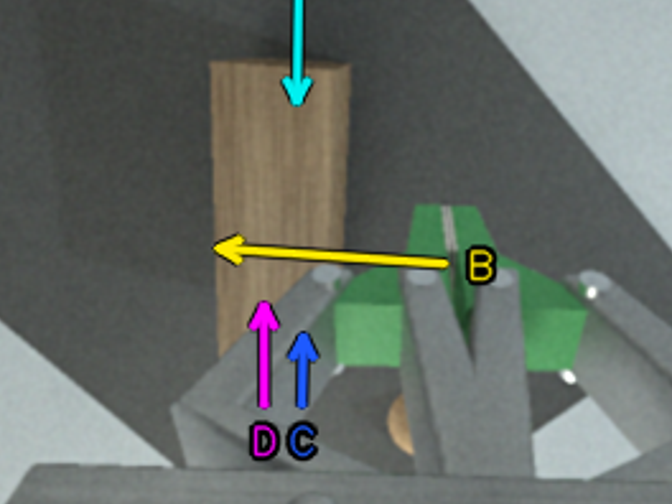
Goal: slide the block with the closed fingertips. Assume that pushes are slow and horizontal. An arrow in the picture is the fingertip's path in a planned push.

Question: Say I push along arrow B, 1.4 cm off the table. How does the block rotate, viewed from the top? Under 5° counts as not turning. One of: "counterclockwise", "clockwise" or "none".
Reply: clockwise
